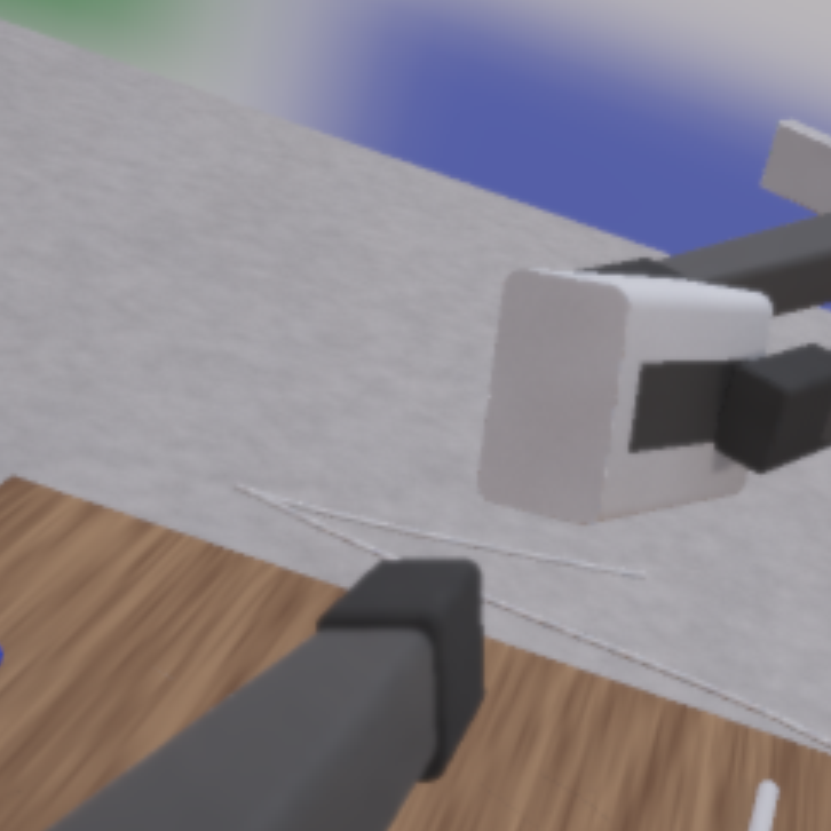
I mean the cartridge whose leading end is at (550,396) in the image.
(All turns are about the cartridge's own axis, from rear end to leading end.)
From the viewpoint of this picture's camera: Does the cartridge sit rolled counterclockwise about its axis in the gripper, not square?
Yes
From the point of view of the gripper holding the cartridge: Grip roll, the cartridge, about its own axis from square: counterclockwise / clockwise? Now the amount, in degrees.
Clockwise, 15 degrees
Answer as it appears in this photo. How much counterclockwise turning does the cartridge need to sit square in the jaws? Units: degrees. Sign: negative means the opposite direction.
-15
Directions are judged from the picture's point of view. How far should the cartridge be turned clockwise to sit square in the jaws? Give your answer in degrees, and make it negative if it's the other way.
15
